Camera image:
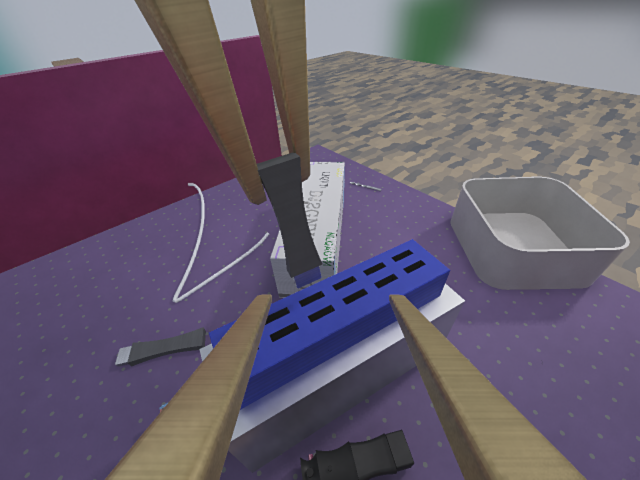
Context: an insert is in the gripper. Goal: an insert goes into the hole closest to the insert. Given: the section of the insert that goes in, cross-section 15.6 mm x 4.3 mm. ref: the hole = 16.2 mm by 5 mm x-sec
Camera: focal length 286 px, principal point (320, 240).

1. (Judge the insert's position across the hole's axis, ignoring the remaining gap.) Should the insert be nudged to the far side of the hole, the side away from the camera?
No
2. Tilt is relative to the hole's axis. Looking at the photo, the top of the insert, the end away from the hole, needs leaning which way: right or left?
right
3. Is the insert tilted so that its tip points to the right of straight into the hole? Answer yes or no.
yes
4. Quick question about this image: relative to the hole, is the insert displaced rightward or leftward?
It's displaced leftward.
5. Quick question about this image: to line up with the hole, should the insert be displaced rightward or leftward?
It should be displaced rightward.
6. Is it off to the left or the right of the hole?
left
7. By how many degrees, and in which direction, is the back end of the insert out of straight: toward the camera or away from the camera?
5°, away from the camera
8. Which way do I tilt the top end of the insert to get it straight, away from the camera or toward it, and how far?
Toward the camera, 5 degrees
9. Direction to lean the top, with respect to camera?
Toward the camera.
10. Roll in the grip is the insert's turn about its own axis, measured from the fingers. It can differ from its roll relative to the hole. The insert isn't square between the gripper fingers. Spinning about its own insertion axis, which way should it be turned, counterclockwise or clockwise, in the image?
counterclockwise
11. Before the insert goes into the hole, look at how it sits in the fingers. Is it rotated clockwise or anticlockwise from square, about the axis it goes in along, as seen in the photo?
It's rotated clockwise from square.
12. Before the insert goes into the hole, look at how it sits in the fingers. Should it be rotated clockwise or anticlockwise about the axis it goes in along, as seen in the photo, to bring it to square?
It should be rotated anticlockwise.
